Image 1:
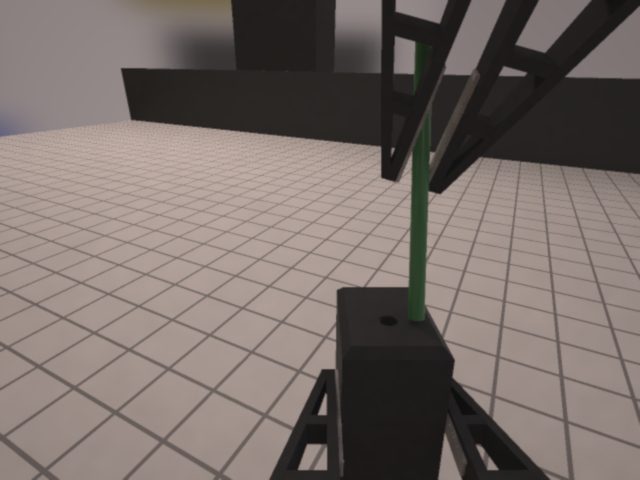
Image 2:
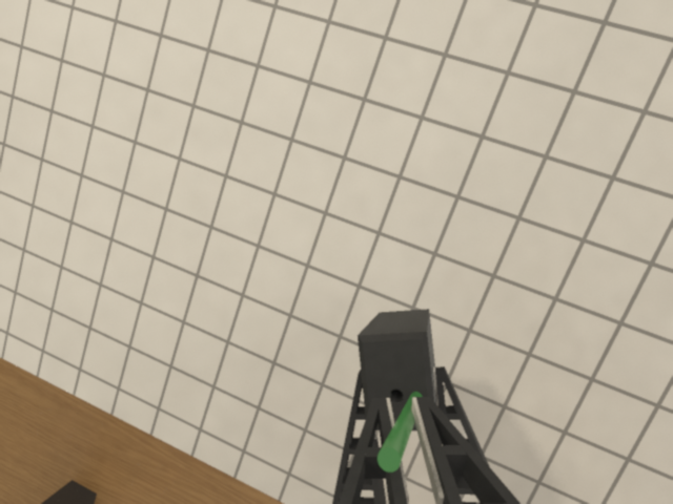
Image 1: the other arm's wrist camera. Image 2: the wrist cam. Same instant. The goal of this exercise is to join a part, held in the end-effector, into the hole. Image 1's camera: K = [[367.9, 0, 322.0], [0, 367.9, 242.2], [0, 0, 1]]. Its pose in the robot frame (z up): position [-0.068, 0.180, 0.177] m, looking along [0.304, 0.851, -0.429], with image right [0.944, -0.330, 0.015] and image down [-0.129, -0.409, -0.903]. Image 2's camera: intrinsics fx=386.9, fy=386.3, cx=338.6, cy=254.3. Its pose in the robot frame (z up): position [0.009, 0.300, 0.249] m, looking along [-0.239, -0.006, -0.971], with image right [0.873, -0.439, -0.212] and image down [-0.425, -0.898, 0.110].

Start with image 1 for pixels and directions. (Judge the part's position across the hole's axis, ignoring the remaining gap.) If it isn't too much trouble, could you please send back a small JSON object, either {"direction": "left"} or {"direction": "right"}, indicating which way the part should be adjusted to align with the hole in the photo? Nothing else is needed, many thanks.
{"direction": "left"}
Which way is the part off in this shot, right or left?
It's off to the right.
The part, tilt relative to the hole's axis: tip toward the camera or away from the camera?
Toward
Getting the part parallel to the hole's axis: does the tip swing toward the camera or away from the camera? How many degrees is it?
Away, 11°
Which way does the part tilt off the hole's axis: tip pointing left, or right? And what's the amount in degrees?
Right, 3°
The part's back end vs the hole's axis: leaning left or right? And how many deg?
Left, 3°
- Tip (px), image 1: (416, 318)
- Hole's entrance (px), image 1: (388, 320)
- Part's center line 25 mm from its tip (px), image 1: (419, 218)
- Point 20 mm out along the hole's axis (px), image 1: (393, 245)
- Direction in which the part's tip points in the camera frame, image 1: [0.01, 0.99, 0.14]
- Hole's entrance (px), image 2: (396, 396)
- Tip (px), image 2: (416, 398)
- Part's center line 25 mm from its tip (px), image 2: (410, 412)
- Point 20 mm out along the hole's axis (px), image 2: (390, 419)
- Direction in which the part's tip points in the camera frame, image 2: [0.26, 0.19, 0.95]
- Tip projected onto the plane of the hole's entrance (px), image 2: (416, 397)
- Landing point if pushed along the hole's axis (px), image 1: (415, 321)
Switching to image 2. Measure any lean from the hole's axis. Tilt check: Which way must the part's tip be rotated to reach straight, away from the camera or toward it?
The tip must be rotated 11° toward the camera.
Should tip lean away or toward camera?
toward
